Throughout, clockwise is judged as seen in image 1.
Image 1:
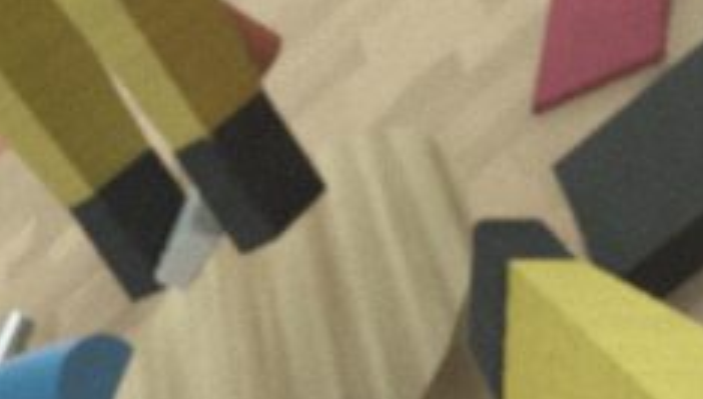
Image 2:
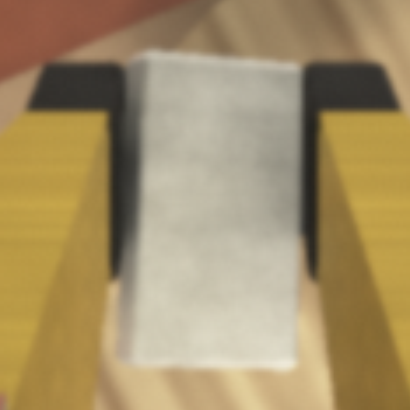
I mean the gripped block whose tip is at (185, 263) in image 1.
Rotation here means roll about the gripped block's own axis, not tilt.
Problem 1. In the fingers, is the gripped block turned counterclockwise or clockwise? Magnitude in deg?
Counterclockwise, 23°
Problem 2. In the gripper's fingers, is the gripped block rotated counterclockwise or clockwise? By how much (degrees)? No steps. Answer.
Counterclockwise, 23°
